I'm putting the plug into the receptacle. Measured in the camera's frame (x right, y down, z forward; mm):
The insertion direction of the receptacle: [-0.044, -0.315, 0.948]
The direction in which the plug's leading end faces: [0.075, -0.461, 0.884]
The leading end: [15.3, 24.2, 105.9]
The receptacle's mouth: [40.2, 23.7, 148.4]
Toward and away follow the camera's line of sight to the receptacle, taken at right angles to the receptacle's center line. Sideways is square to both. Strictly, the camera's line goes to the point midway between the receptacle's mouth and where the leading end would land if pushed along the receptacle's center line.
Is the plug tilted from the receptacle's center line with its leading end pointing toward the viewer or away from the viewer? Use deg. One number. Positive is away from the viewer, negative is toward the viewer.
-5

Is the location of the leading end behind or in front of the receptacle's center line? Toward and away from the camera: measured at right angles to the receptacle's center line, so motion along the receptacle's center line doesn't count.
in front

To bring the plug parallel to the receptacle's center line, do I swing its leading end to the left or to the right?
left

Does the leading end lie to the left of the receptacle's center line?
yes
